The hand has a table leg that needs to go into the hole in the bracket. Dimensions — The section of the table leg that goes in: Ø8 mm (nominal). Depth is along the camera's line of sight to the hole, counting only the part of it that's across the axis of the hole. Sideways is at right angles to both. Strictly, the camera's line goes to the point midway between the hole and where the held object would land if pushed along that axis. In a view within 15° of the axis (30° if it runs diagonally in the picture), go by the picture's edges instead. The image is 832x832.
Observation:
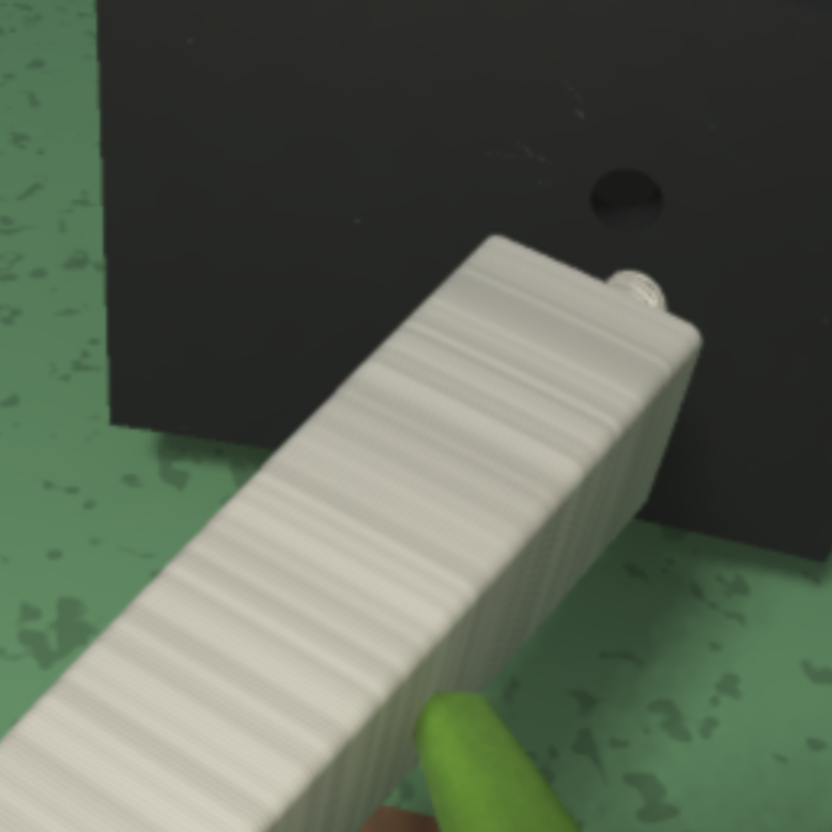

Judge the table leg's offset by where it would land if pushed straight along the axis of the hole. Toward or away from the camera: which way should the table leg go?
Toward the camera
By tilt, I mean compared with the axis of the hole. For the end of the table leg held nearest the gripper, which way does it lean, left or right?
left
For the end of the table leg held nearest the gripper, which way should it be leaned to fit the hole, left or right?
right
